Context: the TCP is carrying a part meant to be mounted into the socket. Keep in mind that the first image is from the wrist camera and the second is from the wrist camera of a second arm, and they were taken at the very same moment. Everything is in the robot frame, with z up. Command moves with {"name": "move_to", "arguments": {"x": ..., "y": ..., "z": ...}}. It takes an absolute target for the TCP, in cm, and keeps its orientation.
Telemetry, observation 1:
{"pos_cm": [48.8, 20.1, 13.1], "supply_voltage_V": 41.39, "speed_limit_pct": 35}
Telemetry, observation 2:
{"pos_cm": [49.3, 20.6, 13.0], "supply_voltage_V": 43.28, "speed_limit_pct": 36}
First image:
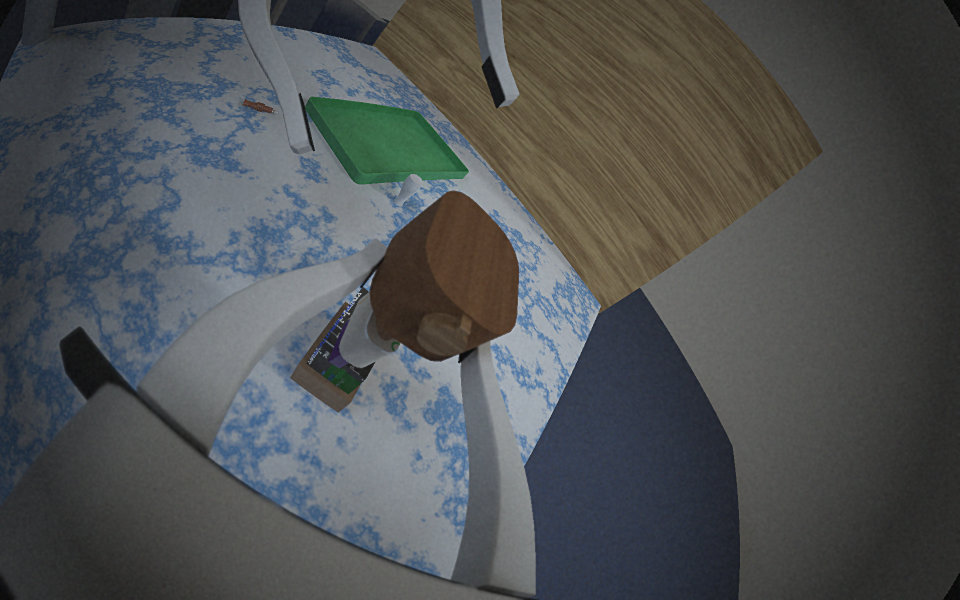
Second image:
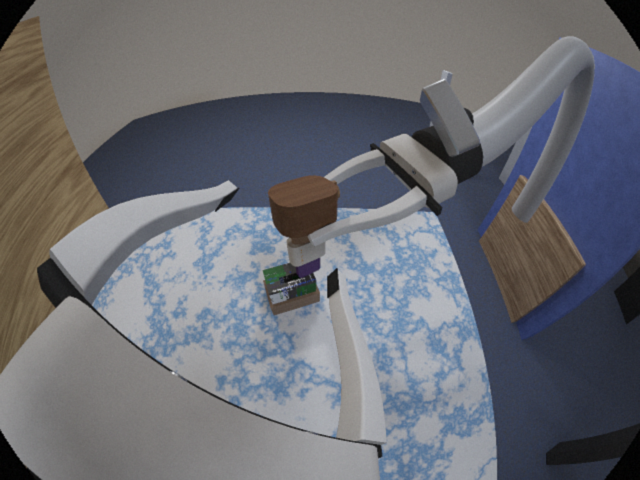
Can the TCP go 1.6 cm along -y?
{"name": "move_to", "arguments": {"x": 49.3, "y": 19.0, "z": 13.0}}
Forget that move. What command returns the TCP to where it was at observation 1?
{"name": "move_to", "arguments": {"x": 48.8, "y": 20.1, "z": 13.1}}
